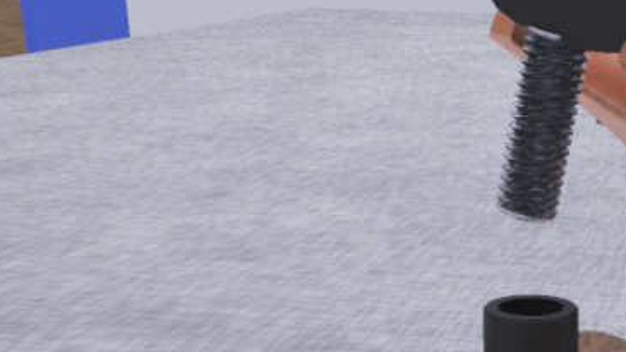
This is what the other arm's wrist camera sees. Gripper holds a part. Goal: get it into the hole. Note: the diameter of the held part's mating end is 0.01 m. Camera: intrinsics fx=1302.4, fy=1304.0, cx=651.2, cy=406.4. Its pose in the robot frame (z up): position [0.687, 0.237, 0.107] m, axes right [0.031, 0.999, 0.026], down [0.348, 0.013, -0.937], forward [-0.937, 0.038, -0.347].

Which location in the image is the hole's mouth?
[530, 306]
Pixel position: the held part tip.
[525, 211]
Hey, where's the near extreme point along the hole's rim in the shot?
[530, 316]
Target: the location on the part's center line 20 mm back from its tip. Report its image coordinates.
[549, 84]
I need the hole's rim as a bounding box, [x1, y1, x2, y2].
[497, 297, 563, 316]
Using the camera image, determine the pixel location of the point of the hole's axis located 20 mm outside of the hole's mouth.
[530, 183]
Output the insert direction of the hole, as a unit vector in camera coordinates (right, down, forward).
[-0.03, 0.94, 0.35]
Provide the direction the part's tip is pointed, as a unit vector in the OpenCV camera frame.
[-0.22, 0.88, 0.41]
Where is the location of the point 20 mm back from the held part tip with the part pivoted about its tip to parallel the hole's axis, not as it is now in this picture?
[524, 79]
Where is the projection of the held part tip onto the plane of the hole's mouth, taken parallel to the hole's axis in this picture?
[526, 312]
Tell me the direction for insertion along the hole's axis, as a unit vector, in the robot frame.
[0.00, 0.00, -1.00]
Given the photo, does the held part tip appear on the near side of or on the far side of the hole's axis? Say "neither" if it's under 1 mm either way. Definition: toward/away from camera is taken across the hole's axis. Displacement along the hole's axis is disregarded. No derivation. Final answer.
Near side
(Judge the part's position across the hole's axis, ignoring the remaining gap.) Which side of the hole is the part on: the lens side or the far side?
the lens side
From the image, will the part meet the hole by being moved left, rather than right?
No
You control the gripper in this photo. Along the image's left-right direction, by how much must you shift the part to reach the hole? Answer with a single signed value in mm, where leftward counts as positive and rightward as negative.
-1 mm
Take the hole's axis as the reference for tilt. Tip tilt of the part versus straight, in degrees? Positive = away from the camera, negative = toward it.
+6°
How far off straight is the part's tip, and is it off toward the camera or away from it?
6°, away from the camera
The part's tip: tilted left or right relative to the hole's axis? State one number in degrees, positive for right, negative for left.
-11
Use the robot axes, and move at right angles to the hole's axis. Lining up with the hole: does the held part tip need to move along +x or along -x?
-x
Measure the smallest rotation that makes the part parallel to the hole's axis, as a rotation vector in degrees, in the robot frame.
[11, -5, 0]
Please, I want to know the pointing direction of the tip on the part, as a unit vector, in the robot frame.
[-0.08, -0.19, -0.98]
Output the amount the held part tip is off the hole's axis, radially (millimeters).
4
